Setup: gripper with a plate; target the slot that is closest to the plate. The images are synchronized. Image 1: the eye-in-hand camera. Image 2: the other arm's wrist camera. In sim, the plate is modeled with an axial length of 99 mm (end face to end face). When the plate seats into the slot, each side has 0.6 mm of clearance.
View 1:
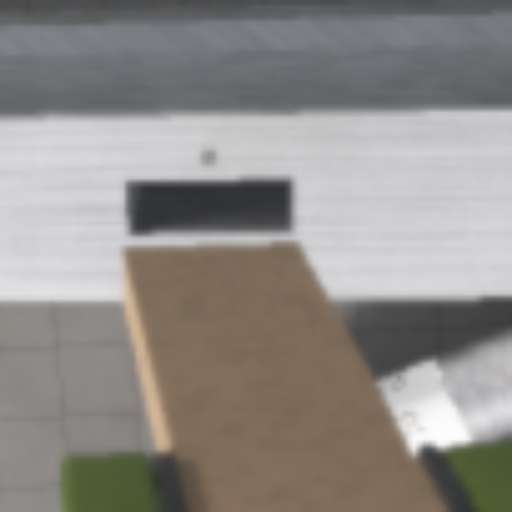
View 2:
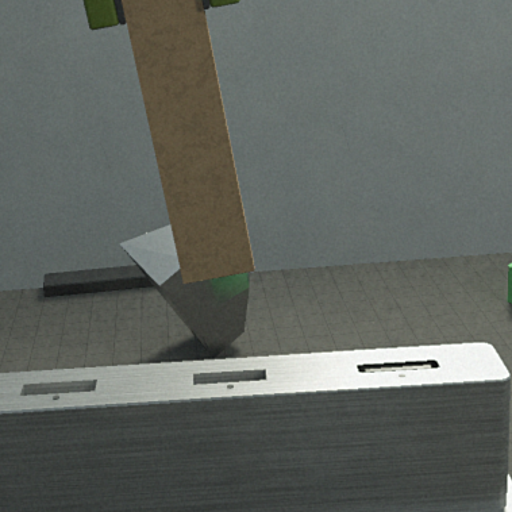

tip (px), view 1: (209, 269)
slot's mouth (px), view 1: (209, 207)
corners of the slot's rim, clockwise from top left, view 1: (125, 181), (293, 178), (293, 232), (127, 234)
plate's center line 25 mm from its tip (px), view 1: (233, 330)
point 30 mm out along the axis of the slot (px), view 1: (198, 271)
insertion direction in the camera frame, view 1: [0.14, -0.28, 0.95]
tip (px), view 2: (219, 273)
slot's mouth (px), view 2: (229, 376)
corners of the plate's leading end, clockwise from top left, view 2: (184, 276), (254, 263), (254, 271), (183, 284)
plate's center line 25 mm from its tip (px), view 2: (201, 189)
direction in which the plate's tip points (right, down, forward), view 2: [0.17, 0.94, 0.31]
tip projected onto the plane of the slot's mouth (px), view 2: (225, 378)
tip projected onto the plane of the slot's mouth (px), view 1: (220, 200)

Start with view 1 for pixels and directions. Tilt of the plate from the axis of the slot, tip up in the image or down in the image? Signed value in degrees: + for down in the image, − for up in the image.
1.3

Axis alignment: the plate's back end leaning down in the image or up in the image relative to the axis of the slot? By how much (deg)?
1.3 degrees up

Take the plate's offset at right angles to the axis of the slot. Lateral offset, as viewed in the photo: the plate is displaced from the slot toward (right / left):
Right

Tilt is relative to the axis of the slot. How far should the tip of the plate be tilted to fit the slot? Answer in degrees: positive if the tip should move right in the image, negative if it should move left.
+7.8°

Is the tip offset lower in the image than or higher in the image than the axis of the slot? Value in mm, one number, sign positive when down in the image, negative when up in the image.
-1.0

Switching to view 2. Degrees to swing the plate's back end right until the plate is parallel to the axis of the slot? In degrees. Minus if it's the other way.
7.8

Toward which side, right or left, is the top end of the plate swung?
left

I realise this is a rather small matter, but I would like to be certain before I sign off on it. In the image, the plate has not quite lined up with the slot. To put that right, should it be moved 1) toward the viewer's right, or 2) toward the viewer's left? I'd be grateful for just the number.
1

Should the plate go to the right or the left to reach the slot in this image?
The right
